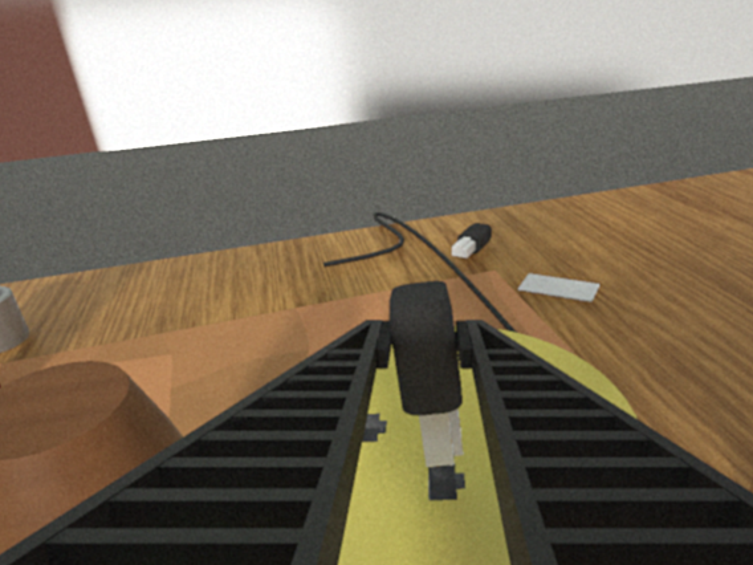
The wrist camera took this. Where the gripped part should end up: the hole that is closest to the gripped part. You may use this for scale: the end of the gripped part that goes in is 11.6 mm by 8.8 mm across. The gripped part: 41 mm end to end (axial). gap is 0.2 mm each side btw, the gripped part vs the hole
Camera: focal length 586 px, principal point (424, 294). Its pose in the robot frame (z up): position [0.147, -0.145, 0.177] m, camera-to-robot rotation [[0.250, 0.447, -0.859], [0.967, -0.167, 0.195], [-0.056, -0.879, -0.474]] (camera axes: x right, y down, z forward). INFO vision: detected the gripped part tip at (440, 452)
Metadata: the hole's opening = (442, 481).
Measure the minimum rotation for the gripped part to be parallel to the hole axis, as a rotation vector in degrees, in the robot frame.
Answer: [-1, 11, 0]

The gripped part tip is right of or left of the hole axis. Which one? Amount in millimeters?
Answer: 0 mm

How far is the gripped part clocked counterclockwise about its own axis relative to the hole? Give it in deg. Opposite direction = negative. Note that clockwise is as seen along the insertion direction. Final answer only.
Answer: 0

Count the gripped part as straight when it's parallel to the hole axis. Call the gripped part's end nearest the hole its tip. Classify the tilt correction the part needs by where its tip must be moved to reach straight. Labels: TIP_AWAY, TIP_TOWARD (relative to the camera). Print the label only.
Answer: TIP_AWAY

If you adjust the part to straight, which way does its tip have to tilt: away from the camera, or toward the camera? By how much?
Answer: Away from the camera, 11 degrees

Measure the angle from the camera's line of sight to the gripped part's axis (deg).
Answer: 57°

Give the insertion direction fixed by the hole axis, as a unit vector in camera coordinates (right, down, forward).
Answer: [0.06, 0.88, 0.47]

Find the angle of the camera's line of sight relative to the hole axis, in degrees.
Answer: 44°

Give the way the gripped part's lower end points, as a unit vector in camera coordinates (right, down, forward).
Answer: [0.13, 0.95, 0.30]

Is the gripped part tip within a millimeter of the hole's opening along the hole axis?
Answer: No

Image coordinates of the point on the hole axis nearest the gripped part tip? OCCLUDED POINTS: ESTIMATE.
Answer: (440, 452)

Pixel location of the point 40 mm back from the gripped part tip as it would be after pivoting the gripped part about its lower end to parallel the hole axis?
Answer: (432, 309)

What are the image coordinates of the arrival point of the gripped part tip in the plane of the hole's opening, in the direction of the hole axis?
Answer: (442, 481)
